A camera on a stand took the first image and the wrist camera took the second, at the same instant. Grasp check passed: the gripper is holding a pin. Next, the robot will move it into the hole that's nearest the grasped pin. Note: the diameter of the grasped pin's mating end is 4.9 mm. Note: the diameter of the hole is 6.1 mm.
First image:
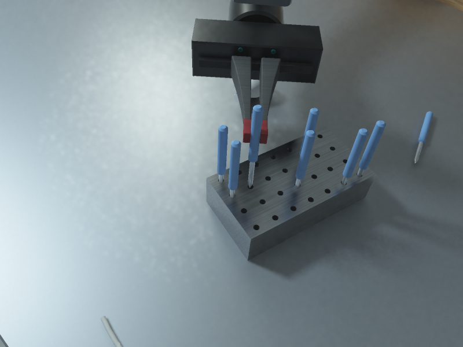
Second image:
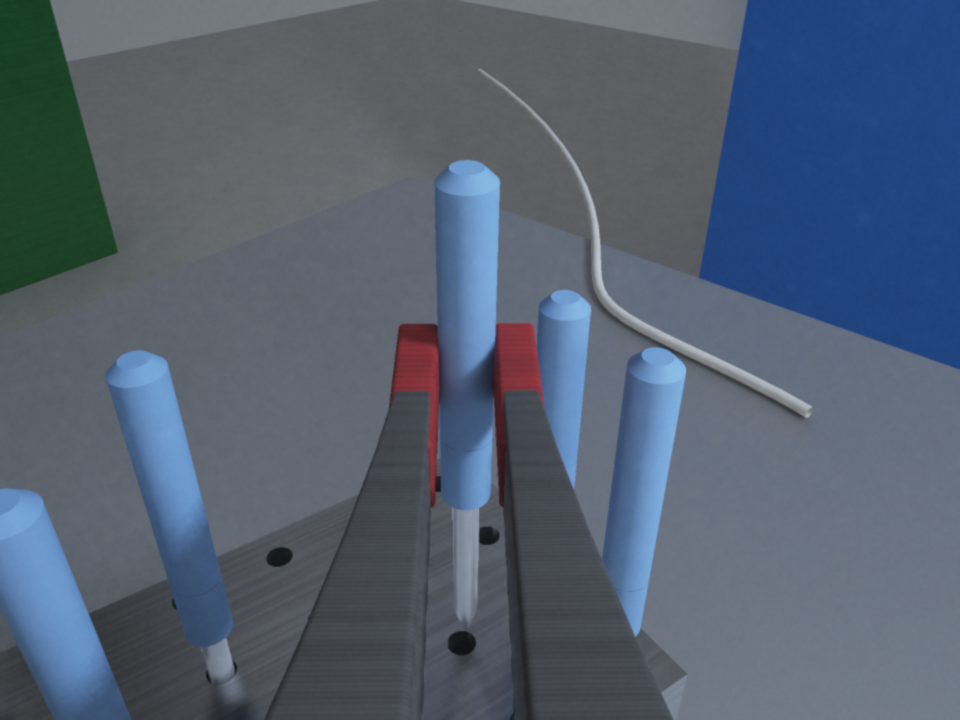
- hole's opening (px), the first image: (250, 186)
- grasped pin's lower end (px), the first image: (249, 187)
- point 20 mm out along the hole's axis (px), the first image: (252, 174)
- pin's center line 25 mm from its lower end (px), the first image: (251, 170)
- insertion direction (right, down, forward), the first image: [-0.04, 0.65, 0.76]
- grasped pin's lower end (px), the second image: (465, 628)
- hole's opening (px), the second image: (461, 642)
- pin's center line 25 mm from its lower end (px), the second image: (465, 551)
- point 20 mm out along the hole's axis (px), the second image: (460, 578)
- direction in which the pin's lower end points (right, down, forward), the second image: [-0.01, 0.80, 0.60]
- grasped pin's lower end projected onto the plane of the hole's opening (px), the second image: (465, 632)
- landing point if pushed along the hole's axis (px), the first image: (249, 188)
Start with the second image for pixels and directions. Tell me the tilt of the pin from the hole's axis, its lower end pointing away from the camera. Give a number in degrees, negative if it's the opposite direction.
3
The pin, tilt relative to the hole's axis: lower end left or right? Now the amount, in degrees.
0 degrees
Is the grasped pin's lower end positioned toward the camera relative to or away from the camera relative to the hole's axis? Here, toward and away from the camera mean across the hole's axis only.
away
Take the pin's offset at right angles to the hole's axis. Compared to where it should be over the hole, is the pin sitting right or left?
right
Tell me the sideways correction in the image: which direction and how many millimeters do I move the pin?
Left, 0.8 mm
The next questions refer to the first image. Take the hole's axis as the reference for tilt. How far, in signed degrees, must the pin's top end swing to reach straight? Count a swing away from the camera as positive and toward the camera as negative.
-3°
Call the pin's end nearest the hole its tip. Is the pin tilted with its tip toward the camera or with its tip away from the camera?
It's tilted 3° with its tip toward the camera.
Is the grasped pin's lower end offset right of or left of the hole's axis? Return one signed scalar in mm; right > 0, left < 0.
-0.6
